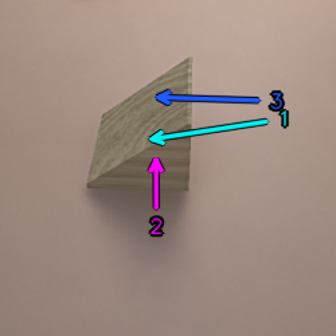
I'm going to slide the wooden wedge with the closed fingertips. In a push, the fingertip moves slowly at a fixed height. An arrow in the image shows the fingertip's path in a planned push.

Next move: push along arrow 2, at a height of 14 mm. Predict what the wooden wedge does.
It slides along with almost no turn.
